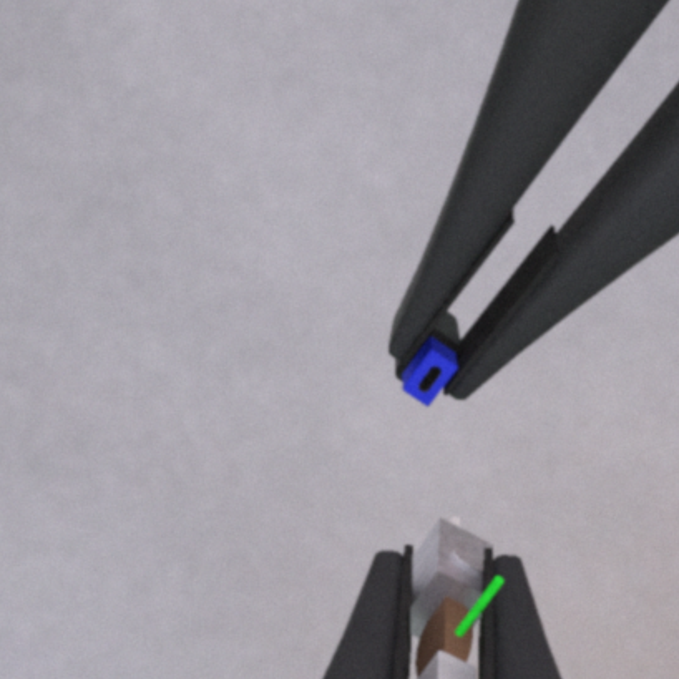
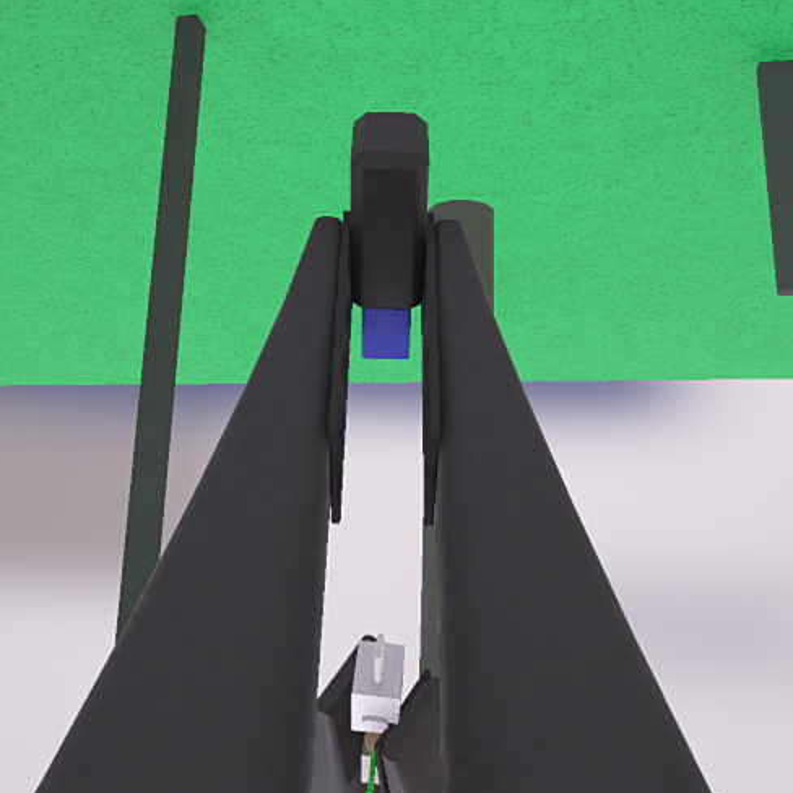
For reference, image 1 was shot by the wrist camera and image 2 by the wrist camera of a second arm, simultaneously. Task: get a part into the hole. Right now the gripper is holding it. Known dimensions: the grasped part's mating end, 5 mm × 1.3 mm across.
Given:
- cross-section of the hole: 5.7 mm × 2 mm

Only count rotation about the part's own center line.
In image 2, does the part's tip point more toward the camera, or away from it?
Toward

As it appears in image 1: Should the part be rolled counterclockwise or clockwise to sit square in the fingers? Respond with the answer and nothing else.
Counterclockwise

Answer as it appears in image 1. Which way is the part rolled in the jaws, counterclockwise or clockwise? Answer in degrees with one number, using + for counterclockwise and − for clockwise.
-29.0
